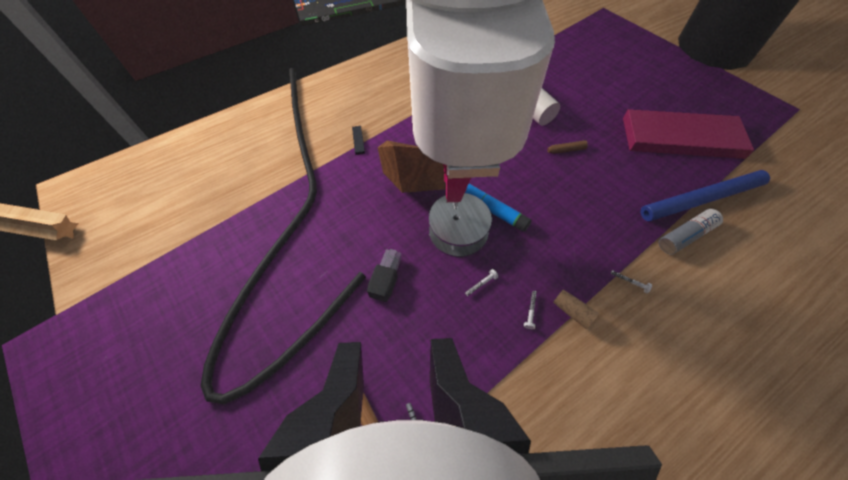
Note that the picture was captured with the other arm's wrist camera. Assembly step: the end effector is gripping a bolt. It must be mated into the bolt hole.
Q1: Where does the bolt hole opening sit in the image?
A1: (456, 217)
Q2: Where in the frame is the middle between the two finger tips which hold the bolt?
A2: (452, 192)
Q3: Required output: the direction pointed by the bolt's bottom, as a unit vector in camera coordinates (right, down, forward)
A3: [0.14, 0.41, 0.90]
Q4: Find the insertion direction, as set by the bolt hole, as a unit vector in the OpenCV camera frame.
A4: [0.02, 0.50, 0.86]
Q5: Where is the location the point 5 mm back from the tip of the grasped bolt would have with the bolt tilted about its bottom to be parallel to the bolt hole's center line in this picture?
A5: (456, 203)
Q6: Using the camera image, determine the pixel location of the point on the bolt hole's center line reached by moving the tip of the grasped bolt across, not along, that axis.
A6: (456, 212)
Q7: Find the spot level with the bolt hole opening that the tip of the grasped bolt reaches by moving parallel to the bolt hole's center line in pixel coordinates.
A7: (455, 212)
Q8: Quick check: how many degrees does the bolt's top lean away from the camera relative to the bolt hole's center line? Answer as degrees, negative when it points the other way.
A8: -6
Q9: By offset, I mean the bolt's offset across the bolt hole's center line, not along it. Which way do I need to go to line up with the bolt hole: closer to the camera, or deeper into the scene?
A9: Closer to the camera.
